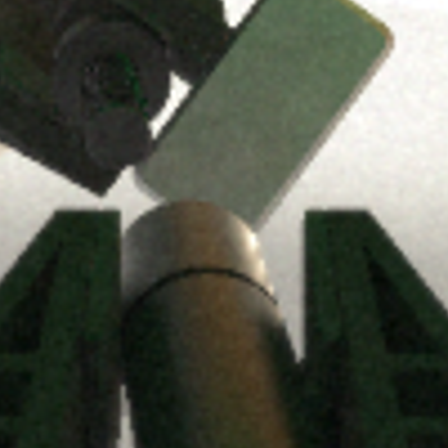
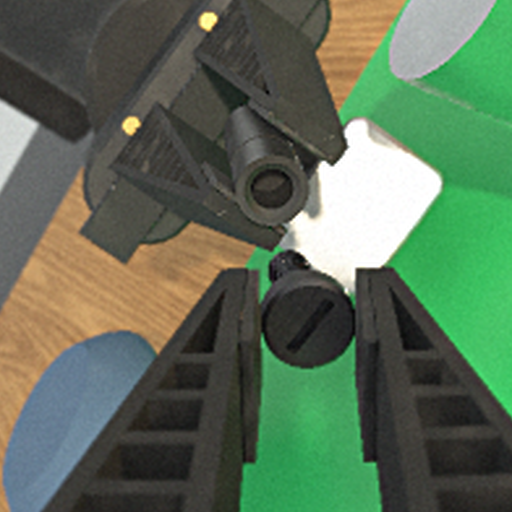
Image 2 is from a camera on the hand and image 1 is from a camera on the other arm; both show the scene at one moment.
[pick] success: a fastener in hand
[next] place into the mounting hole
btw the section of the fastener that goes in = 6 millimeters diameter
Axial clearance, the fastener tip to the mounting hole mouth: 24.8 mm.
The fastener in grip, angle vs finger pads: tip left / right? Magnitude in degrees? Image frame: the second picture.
Left, 7 deg
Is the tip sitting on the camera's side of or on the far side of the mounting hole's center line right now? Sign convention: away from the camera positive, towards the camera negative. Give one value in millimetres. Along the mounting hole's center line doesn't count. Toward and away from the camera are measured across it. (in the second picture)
4.4
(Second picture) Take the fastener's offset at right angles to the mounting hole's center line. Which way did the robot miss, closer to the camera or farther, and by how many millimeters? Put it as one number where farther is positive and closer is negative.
+4.4 mm
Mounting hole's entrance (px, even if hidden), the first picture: (186, 272)
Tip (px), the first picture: (118, 138)
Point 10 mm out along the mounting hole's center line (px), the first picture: (175, 226)
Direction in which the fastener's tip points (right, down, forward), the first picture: [0.08, 0.28, -0.96]
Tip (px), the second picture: (288, 269)
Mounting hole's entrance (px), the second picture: (272, 190)
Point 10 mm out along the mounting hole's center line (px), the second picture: (278, 208)
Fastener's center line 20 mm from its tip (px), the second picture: (307, 320)
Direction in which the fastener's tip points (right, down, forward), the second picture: [-0.12, -0.24, 0.96]
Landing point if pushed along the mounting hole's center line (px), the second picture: (272, 219)
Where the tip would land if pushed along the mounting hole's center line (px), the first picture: (136, 239)
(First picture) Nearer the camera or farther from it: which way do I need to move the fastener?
Farther from it.
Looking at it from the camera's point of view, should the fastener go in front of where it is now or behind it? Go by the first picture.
behind
